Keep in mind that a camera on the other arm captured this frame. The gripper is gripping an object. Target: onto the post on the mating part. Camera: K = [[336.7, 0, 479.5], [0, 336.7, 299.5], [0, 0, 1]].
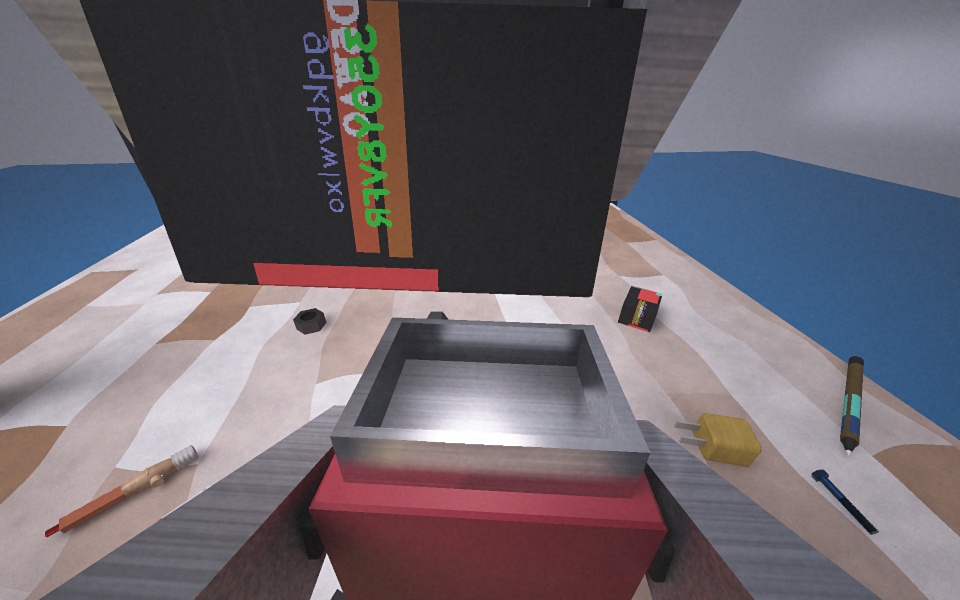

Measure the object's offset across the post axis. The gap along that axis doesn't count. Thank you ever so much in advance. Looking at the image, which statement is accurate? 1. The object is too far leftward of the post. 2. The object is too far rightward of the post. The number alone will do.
1

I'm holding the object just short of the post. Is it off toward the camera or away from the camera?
It's off away from the camera.

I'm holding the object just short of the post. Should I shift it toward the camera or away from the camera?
I should shift it toward the camera.

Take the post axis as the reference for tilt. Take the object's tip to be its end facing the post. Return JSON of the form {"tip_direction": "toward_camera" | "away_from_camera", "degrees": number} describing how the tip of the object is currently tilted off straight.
{"tip_direction": "toward_camera", "degrees": 3.4}
